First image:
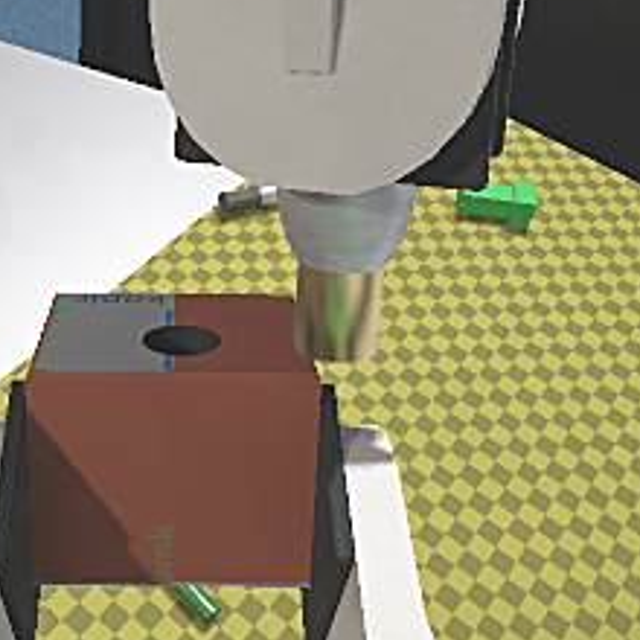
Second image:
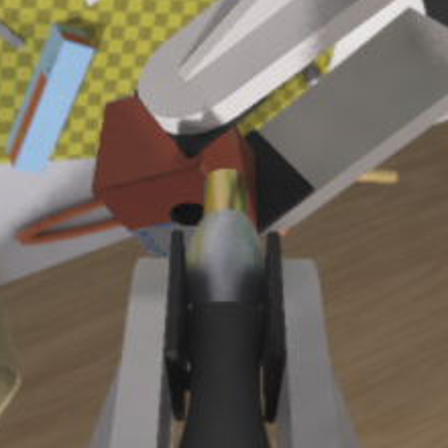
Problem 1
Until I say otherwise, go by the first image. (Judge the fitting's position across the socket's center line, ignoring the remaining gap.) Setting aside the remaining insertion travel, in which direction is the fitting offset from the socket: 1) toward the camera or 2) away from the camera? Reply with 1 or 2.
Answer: 1

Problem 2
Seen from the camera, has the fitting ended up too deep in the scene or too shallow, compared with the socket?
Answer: Too shallow

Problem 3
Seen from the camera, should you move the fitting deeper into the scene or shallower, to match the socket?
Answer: Deeper

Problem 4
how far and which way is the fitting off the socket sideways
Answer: 13.5 mm right

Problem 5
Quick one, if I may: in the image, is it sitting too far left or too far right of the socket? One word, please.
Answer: right
